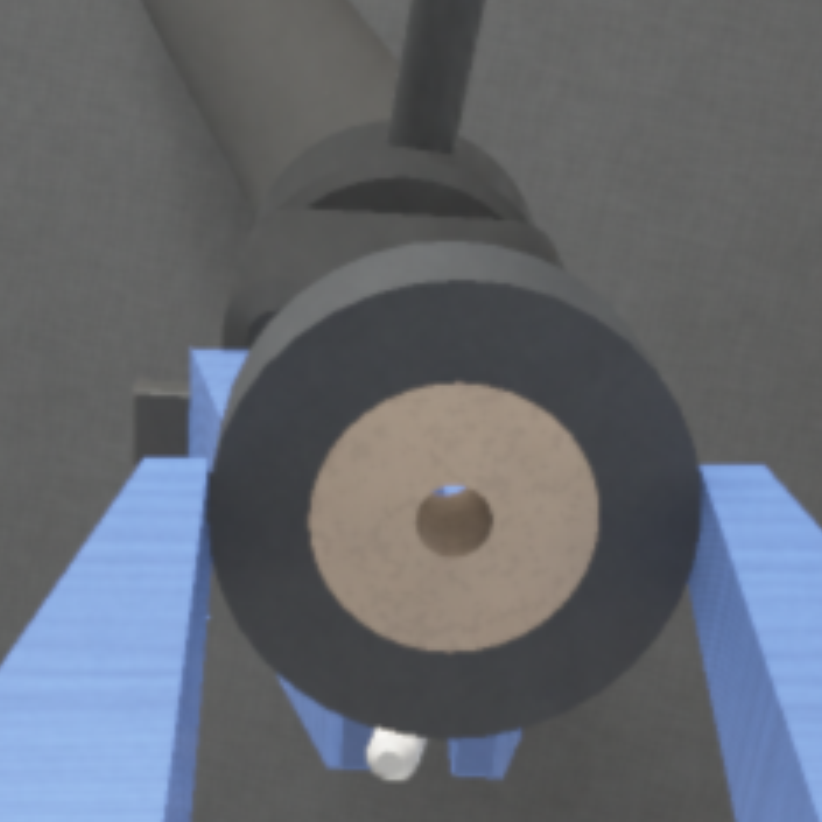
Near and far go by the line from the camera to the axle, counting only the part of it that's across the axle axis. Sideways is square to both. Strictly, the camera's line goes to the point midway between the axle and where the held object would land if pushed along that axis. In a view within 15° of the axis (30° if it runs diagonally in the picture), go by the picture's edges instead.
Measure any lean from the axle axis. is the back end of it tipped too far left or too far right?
right

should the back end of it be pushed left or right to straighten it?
left

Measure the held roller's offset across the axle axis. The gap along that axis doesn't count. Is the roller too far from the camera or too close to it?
Too close to the camera, by 34.8 mm.

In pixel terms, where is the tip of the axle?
[389, 763]

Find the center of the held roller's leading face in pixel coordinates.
[443, 461]

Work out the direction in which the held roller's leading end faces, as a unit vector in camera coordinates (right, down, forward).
[0.01, -0.36, 0.93]

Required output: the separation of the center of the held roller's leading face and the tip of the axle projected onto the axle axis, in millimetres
5.0 mm

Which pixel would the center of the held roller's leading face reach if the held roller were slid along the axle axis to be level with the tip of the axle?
[453, 444]

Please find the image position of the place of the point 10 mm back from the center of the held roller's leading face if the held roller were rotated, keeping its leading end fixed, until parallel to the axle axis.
[422, 498]
